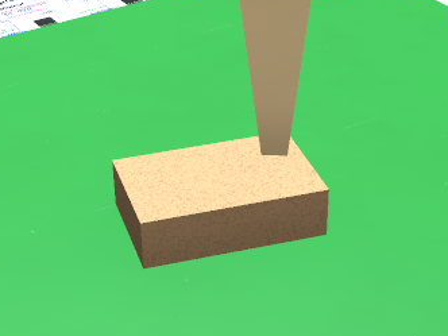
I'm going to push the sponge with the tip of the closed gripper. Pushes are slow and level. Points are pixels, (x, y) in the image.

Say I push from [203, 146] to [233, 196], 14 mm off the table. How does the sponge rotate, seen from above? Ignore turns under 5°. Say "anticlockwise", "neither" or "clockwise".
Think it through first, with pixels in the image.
In the image, it goes mostly down.
The center of mass is at [218, 197].
The push's line passes right of the center of mass.
Pushing down, right of the center of mass, turns it clockwise.
Answer: clockwise
